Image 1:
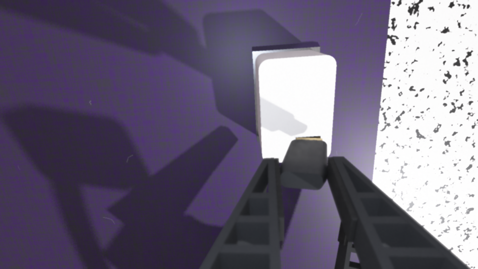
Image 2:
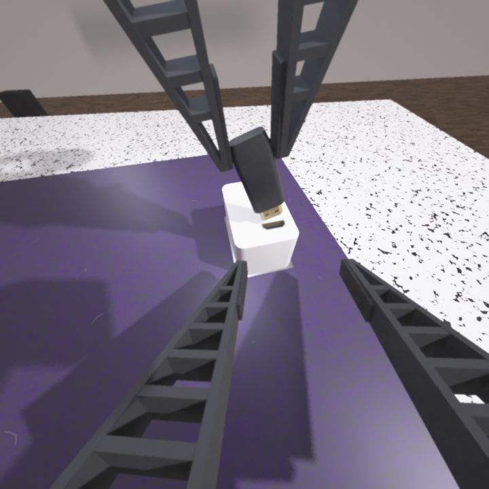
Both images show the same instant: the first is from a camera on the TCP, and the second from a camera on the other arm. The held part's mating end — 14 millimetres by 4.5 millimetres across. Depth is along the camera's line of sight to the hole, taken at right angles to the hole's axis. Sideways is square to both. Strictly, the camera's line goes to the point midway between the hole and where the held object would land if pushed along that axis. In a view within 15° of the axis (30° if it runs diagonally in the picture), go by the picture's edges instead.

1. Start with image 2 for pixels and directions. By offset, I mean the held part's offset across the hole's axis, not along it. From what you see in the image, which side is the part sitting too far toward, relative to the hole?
The left

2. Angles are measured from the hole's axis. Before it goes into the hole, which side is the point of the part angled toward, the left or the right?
It's angled toward the right.

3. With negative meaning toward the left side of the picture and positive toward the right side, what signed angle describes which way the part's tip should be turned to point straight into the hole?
-18.0°

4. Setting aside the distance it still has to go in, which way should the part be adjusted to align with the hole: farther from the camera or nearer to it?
Nearer
